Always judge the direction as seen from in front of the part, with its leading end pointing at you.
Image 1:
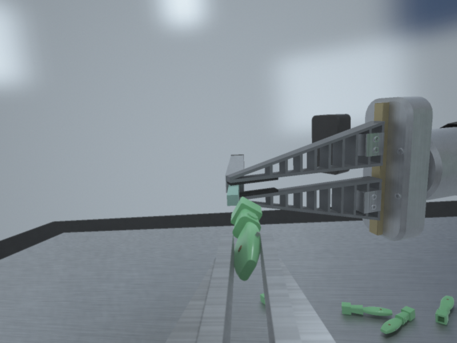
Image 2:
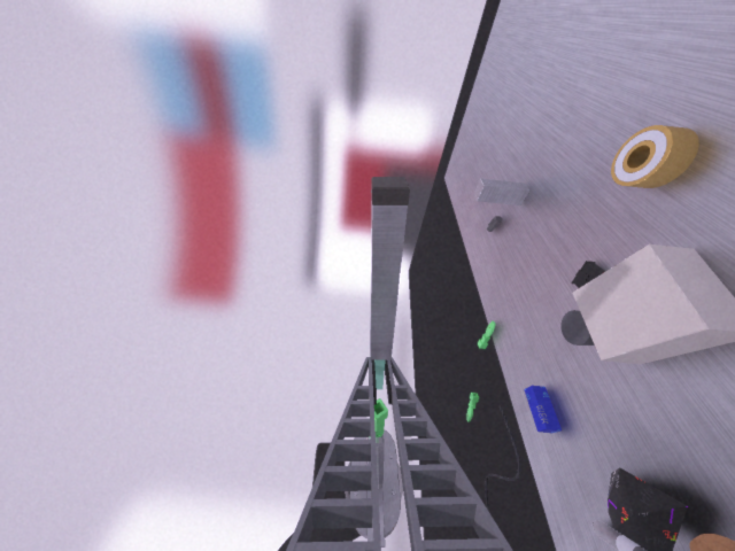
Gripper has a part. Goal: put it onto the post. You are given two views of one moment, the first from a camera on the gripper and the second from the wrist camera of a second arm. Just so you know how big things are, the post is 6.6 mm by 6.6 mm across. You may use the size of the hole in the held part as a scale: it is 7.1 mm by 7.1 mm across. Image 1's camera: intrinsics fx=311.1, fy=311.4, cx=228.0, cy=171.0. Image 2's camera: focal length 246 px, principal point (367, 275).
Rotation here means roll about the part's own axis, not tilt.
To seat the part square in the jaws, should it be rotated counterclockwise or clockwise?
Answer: clockwise
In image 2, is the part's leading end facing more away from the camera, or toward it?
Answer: toward
